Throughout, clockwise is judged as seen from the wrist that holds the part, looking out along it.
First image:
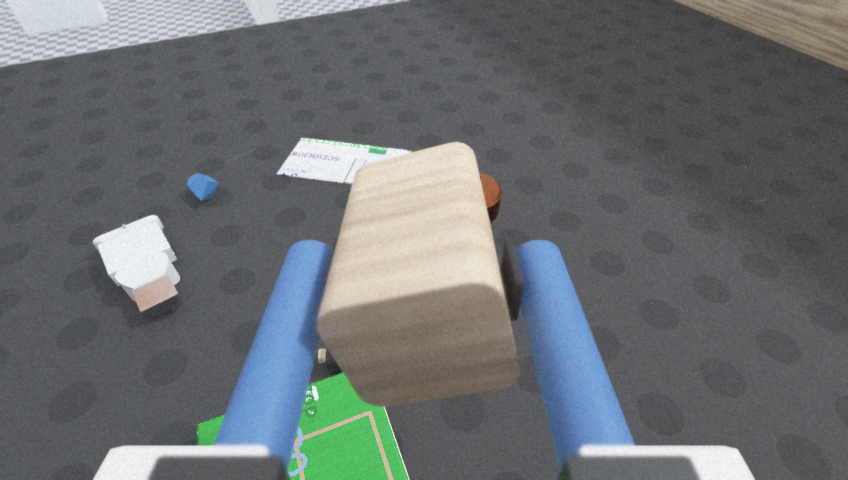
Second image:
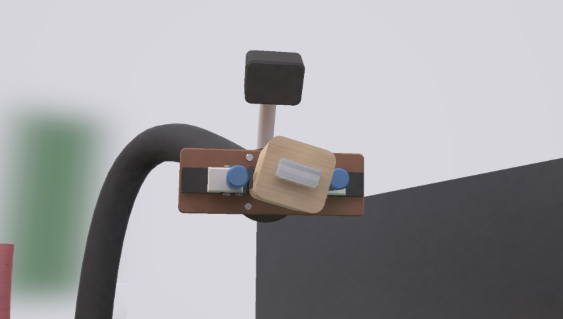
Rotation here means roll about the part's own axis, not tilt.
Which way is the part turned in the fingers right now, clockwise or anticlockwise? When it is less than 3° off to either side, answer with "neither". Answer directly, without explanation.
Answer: anticlockwise
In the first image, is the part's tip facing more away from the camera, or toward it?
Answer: away
